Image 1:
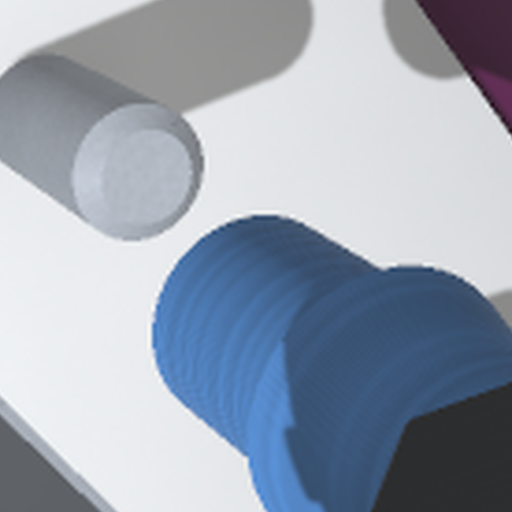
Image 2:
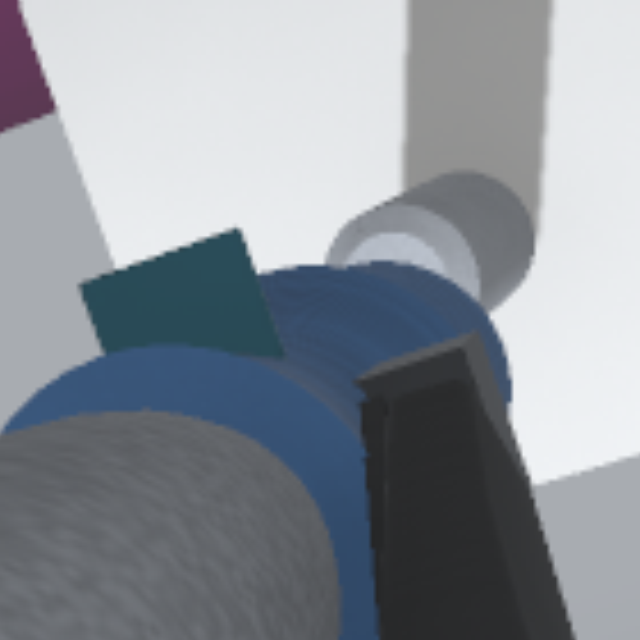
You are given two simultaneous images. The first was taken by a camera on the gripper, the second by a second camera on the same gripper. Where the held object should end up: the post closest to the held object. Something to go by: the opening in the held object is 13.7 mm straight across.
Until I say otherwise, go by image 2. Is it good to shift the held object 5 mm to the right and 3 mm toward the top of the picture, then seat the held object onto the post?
Not yet. That move goes the wrong way. Swing the held object's back end 2 deg to the left, pivoting on its leading end. Shift the held object 5 mm to the left and 3 mm toward the top of the picture. Then guide it straight on.
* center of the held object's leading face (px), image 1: (250, 318)
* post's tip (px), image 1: (147, 177)
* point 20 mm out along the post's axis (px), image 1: (240, 233)
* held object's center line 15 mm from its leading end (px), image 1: (342, 383)
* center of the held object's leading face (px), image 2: (387, 386)
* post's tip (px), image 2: (394, 288)
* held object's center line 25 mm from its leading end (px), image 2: (305, 460)
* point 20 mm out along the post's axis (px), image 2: (331, 329)
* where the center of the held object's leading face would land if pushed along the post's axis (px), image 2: (457, 327)
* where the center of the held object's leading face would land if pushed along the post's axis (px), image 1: (135, 240)
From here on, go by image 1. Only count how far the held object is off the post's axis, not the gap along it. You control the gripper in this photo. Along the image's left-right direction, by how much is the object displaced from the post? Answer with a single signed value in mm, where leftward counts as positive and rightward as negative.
+2 mm
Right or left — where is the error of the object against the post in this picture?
Left
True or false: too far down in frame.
True
